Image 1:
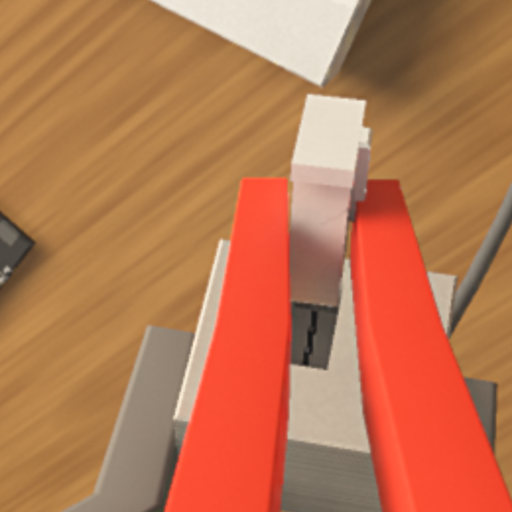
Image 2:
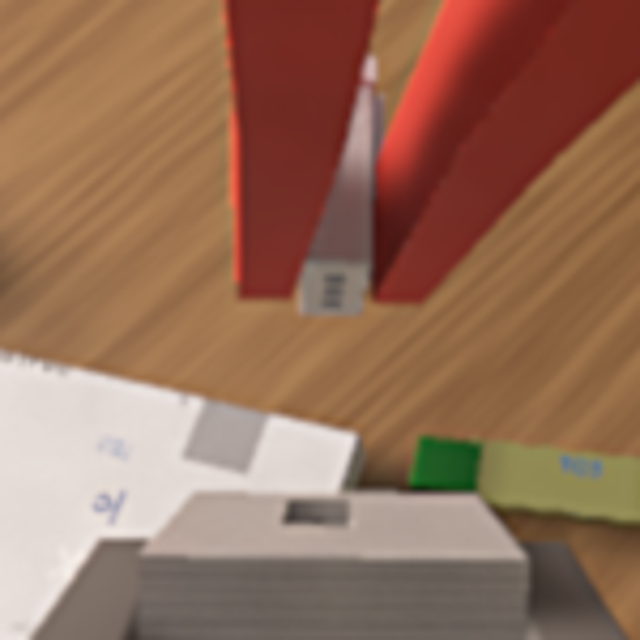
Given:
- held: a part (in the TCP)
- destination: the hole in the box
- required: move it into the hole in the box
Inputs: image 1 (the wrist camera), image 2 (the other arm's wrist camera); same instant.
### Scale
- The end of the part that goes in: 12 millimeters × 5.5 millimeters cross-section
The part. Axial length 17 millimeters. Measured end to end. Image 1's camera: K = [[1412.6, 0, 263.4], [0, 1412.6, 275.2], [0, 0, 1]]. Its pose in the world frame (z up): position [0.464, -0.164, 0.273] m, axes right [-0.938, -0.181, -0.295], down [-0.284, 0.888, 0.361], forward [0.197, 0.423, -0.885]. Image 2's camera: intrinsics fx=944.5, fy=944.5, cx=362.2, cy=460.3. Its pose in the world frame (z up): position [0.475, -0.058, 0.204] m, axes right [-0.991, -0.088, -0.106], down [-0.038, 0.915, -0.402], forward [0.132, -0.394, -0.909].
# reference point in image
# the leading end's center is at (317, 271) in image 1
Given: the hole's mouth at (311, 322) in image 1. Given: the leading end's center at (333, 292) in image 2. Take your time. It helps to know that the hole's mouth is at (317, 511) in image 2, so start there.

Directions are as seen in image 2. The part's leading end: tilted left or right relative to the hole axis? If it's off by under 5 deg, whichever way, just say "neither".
neither
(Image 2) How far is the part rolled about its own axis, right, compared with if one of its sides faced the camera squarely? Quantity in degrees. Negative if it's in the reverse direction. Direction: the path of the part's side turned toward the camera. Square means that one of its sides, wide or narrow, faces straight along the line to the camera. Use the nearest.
2
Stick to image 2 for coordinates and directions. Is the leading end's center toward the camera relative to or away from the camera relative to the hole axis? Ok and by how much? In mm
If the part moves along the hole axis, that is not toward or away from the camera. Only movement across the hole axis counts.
toward, 6.2 mm
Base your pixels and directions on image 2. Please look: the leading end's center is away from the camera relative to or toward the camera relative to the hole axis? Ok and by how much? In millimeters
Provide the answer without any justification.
toward, 6.2 mm
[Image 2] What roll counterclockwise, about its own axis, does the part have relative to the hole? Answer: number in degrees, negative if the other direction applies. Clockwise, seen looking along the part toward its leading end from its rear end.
3
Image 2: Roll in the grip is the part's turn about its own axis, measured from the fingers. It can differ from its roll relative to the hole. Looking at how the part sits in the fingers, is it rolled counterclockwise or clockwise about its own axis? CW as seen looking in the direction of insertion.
clockwise
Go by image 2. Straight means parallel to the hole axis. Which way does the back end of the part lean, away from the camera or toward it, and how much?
Away from the camera, 19 degrees.
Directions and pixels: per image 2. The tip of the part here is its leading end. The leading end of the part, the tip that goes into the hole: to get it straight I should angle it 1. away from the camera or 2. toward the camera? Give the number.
1
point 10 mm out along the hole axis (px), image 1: (313, 275)
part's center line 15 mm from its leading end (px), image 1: (328, 151)
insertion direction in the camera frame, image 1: [0.00, 0.57, 0.82]
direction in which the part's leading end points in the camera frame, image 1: [-0.05, 0.80, 0.60]
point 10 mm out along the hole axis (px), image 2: (319, 404)
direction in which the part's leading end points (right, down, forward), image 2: [0.00, 0.98, -0.18]
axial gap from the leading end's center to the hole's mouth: 19.9 mm
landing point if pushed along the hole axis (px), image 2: (329, 525)
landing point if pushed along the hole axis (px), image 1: (312, 367)
